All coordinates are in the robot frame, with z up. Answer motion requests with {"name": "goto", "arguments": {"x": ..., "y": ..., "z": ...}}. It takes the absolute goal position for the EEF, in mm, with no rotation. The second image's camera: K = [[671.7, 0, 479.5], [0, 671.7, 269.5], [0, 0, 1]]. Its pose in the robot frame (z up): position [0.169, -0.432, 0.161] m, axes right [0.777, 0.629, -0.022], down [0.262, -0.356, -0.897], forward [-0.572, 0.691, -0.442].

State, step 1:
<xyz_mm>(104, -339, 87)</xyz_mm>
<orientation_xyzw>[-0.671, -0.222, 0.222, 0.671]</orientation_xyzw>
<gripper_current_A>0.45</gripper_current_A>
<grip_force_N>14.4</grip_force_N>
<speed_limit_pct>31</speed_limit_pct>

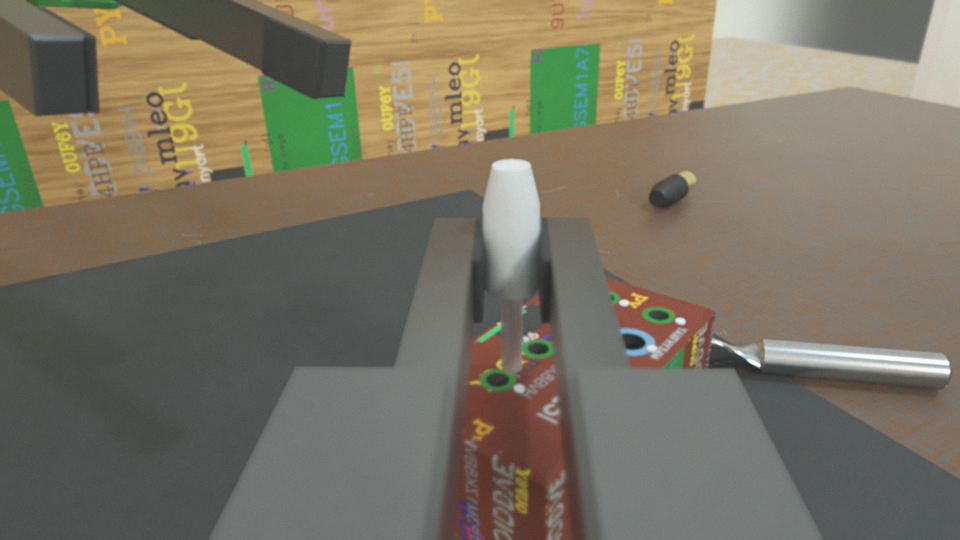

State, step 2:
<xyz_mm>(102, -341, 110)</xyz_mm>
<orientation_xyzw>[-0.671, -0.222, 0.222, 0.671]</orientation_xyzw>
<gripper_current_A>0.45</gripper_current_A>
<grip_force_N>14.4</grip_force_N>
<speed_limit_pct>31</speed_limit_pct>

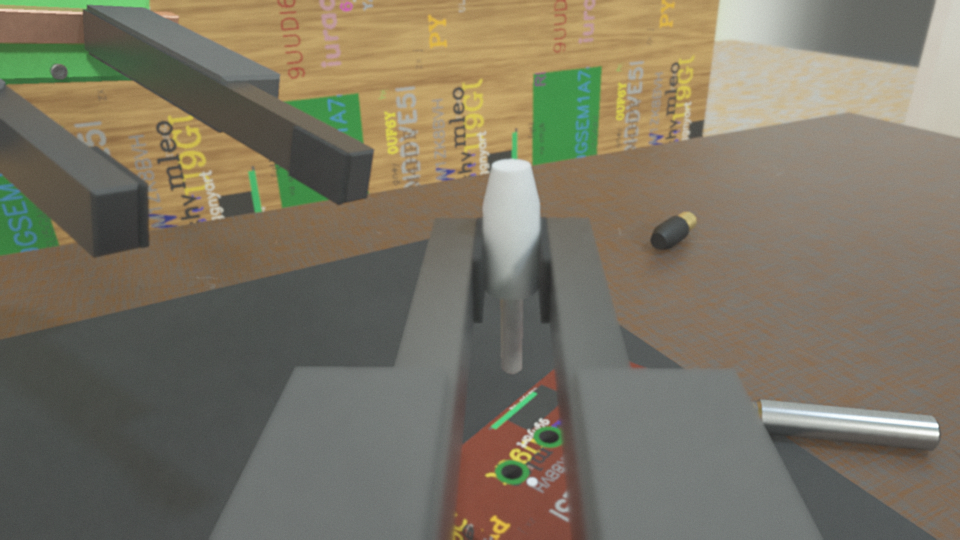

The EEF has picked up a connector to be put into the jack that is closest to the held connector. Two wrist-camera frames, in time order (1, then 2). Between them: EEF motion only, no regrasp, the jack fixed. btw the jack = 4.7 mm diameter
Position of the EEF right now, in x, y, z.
(102, -341, 110)

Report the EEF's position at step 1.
(104, -339, 87)

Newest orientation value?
[-0.671, -0.222, 0.222, 0.671]
